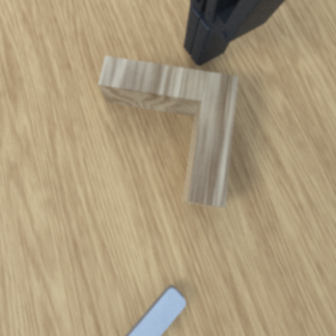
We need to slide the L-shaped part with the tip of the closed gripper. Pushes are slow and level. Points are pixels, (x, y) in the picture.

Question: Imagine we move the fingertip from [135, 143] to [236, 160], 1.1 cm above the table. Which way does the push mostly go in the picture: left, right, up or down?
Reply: right

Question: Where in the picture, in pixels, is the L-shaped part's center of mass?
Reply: [183, 116]

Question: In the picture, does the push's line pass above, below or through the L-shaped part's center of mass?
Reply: Below it

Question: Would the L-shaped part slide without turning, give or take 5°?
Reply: No.
